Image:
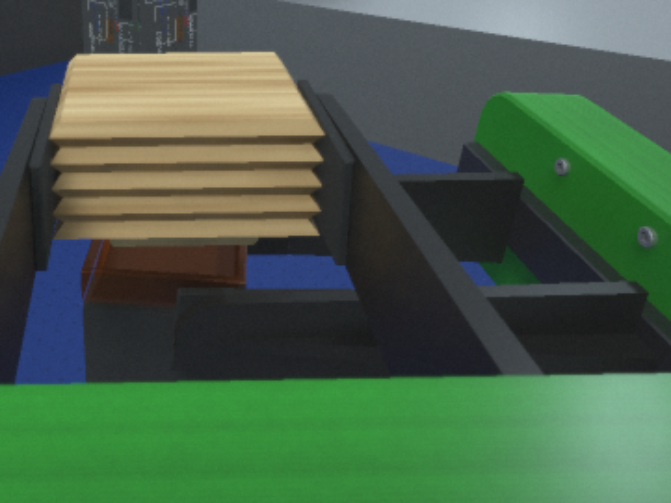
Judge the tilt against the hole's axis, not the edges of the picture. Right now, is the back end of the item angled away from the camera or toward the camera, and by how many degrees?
Away from the camera, 3 degrees

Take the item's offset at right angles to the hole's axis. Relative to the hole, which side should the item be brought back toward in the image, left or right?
Left

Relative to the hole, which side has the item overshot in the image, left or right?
Right

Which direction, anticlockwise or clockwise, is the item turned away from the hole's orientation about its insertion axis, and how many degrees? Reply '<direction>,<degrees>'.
anticlockwise,8

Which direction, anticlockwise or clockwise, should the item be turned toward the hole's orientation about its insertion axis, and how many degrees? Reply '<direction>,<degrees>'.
clockwise,8

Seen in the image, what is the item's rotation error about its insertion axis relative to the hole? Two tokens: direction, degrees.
anticlockwise 8

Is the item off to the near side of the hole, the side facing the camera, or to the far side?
near

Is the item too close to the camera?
Yes.
